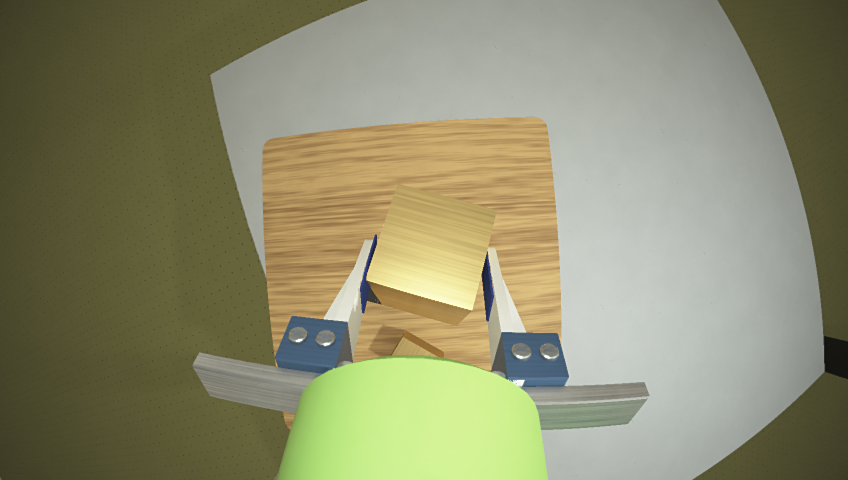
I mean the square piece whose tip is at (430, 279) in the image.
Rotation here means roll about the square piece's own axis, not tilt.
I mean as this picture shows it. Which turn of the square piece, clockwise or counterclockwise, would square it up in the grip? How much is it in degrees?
Counterclockwise, 12.2 deg
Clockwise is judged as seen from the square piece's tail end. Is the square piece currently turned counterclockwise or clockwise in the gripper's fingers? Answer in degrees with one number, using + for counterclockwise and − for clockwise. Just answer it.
-12.2
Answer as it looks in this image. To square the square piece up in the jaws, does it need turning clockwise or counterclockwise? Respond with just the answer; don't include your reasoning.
Counterclockwise
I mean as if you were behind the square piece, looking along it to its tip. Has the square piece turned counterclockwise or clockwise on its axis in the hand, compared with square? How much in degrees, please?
Clockwise, 12.2 deg
